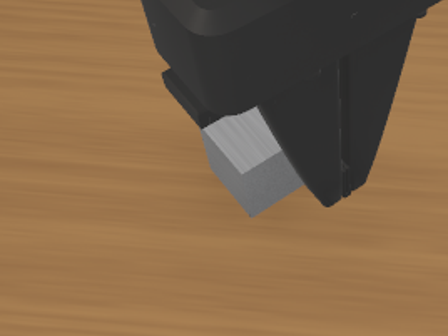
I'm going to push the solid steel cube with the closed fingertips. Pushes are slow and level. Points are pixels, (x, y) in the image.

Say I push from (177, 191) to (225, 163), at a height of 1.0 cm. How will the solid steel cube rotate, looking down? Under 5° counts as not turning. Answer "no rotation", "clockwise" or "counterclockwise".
clockwise
